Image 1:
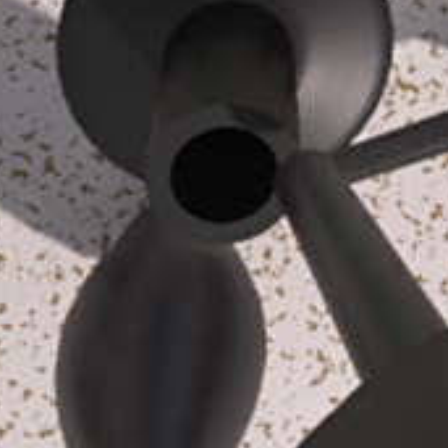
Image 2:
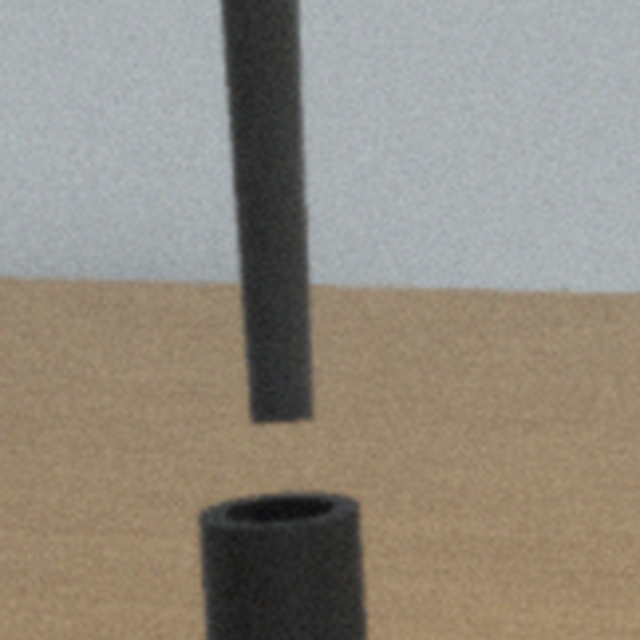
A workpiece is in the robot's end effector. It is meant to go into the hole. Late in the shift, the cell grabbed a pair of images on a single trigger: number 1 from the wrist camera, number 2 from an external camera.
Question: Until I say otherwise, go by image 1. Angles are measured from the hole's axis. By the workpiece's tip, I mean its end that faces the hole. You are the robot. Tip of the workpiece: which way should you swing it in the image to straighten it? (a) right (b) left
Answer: a
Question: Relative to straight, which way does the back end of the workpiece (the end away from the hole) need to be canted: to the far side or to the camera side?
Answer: Far side
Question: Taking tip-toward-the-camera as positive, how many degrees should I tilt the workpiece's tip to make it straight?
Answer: 4 degrees
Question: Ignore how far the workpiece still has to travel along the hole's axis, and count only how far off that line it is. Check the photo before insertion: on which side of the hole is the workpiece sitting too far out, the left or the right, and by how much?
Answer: The right, 7.5 mm
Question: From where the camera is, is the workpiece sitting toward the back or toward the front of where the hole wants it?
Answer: front
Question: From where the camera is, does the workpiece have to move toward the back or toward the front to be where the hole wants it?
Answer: back
